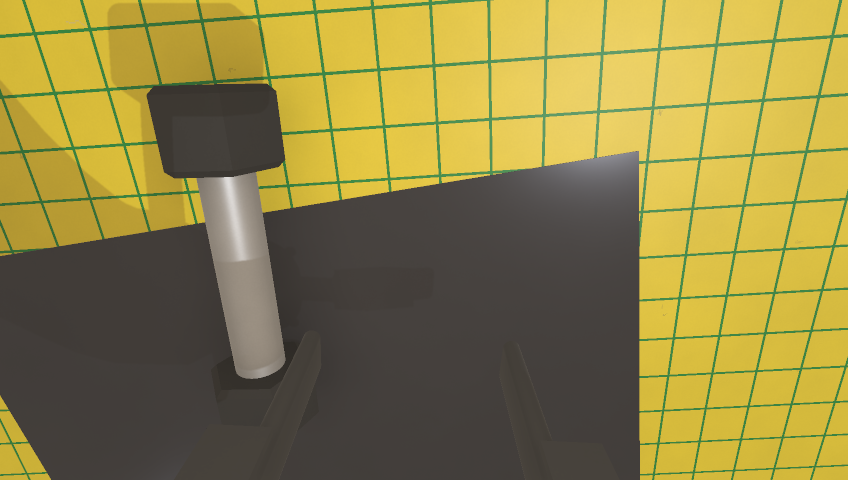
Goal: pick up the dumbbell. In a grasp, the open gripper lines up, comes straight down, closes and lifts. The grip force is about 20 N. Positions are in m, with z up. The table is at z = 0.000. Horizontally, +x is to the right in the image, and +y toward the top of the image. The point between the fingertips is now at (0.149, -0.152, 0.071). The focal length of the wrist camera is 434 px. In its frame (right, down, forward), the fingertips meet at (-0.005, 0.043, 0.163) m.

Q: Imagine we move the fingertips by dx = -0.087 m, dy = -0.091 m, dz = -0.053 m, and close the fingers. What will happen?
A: The fingers miss it, and close on air.
